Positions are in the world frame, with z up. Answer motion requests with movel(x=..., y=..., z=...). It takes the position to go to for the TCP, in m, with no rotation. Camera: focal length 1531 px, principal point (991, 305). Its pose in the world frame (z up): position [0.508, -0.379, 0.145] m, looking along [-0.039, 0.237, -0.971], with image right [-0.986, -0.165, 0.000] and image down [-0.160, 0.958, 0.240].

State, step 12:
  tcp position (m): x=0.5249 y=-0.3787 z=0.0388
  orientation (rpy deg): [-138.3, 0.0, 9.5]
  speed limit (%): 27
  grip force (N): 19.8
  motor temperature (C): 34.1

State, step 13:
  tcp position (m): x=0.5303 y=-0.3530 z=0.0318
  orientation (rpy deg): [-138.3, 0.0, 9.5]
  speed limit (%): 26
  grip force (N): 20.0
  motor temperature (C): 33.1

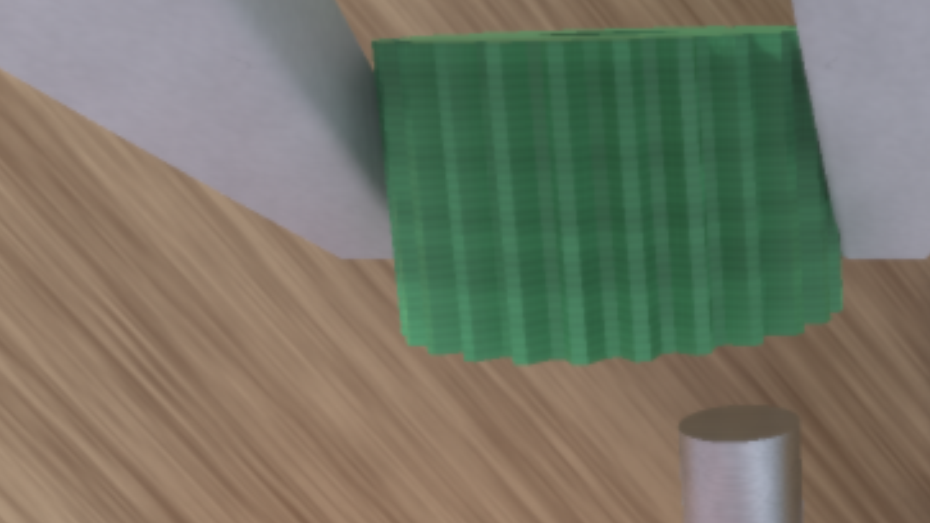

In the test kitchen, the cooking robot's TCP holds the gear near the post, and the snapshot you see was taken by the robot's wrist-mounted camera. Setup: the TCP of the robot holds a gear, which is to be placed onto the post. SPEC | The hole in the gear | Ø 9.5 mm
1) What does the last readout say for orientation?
[-138.3, 0.0, 9.5]
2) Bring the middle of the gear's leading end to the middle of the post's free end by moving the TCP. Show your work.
Now at x=0.5303 y=-0.3530 z=0.0318
Move by x=-0.0084 y=0.0086 z=-0.0047
x: 0.5303 - 0.0084 = 0.5219
y: -0.3530 + 0.0086 = -0.3444
z: 0.0318 - 0.0047 = 0.0271
Final answer: movel(x=0.5219, y=-0.3444, z=0.0271)
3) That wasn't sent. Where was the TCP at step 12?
x=0.5249 y=-0.3787 z=0.0388
